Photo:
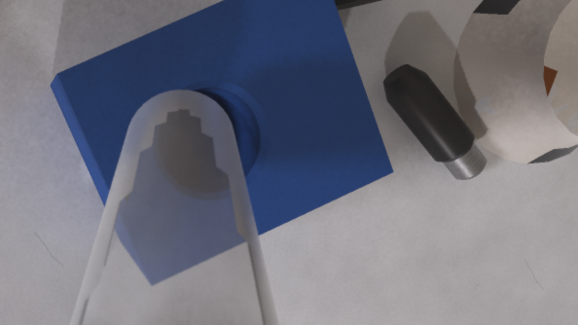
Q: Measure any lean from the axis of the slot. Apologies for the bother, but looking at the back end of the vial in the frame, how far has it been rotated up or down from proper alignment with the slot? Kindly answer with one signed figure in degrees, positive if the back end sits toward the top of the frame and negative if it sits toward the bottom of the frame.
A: -15°
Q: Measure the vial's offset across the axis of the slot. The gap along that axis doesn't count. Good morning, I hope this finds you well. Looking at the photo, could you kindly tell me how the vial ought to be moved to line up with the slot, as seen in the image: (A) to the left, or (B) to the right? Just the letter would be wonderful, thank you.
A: B
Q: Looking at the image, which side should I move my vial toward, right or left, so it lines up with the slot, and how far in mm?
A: Right, 14 mm
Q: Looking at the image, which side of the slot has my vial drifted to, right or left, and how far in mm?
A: Left, 14 mm
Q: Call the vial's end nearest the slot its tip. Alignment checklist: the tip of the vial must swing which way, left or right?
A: left
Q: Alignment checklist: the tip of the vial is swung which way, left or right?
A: right
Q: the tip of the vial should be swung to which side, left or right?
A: left
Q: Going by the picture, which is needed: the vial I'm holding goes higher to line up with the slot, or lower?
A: lower
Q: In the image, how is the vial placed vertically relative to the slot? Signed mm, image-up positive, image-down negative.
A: +1 mm
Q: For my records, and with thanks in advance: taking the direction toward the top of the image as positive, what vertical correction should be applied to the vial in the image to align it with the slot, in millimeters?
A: -1 mm
